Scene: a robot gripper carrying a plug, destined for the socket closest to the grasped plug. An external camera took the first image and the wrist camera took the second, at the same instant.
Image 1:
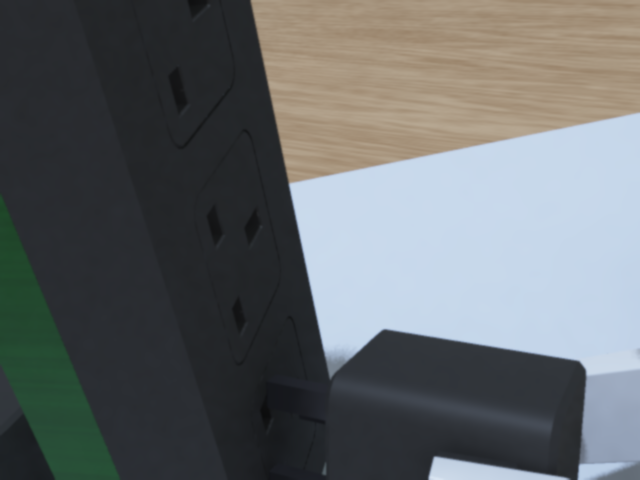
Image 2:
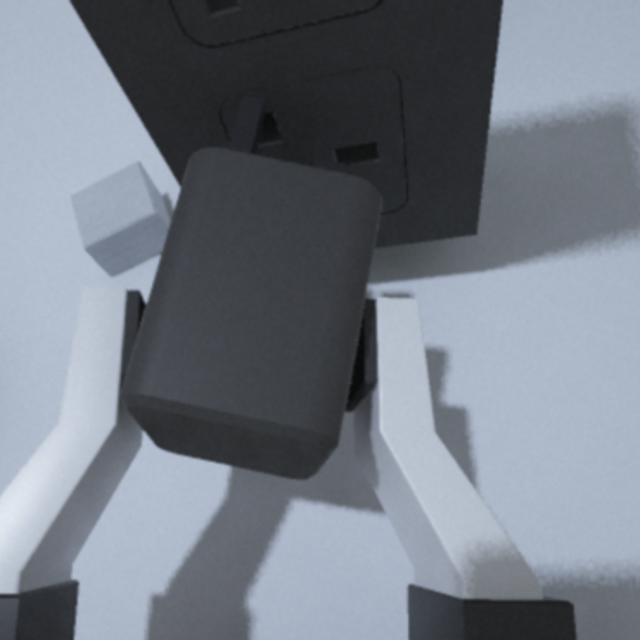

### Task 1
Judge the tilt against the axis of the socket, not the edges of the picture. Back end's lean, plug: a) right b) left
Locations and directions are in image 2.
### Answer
b
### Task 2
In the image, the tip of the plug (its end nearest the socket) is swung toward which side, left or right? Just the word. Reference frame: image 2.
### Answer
right
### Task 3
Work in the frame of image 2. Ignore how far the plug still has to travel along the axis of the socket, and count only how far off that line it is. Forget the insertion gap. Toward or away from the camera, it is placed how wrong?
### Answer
Too much toward the camera
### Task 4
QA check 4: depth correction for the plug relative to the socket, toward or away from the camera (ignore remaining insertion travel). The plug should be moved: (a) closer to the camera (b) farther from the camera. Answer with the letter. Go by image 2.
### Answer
b
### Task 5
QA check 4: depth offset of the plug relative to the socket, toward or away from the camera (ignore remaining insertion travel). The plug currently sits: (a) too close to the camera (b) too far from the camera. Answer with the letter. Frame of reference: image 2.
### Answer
a
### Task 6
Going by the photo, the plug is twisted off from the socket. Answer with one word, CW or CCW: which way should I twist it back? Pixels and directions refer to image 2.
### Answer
CCW
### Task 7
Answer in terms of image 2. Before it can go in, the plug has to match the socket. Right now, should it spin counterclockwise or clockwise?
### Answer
counterclockwise
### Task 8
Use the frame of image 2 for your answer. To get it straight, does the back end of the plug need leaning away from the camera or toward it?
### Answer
Toward the camera
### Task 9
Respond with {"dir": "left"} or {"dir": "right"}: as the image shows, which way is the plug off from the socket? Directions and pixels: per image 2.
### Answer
{"dir": "left"}
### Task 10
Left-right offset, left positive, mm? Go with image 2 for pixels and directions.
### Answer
5.1 mm
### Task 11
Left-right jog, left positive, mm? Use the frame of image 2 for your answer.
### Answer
-5.1 mm
